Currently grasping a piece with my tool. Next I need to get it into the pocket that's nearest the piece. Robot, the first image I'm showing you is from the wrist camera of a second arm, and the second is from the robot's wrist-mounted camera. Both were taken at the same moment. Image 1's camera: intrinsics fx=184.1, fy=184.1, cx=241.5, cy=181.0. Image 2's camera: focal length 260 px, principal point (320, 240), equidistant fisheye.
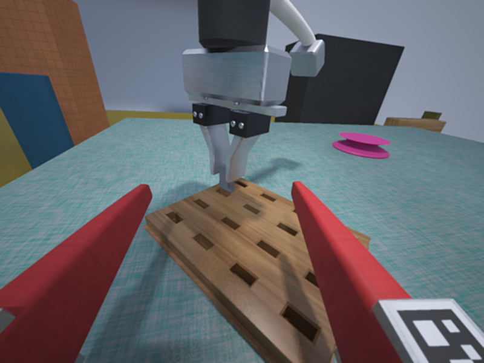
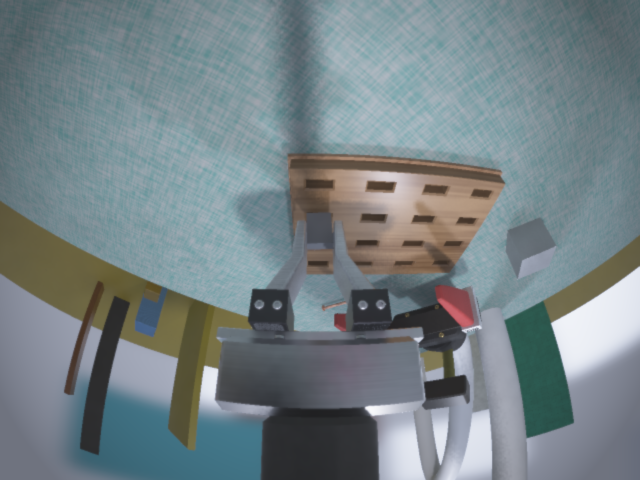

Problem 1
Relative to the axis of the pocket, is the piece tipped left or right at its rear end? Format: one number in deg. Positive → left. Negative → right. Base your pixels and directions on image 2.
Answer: -3
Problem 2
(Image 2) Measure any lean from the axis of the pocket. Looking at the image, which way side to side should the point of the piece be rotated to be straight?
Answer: Right
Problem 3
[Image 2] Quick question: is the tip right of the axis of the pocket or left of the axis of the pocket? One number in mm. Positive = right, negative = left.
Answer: 0
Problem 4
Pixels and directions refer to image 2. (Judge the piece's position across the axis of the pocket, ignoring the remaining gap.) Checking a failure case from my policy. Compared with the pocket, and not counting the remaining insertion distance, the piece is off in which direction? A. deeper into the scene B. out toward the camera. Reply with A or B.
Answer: B
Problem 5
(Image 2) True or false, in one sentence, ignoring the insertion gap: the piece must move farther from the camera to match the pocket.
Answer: True, it must move farther from the camera.
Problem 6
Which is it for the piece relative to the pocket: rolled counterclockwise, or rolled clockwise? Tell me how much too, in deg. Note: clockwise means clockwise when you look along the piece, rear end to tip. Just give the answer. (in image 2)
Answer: 1° counterclockwise
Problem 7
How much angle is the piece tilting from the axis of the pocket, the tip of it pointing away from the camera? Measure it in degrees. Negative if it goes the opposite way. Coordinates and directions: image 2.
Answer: -1
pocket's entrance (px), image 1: (223, 192)
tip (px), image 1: (226, 188)
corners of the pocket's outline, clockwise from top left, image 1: (215, 190), (220, 187), (231, 194), (226, 196)
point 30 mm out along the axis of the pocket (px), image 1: (223, 165)
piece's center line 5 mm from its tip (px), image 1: (226, 184)
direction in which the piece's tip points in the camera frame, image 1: [-0.10, 0.86, 0.51]
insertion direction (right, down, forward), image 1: [-0.07, 0.88, 0.47]
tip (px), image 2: (318, 215)
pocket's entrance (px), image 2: (318, 217)
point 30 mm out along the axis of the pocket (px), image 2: (318, 254)
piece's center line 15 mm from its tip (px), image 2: (319, 233)
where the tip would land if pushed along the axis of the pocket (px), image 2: (318, 213)
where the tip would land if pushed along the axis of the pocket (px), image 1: (226, 190)
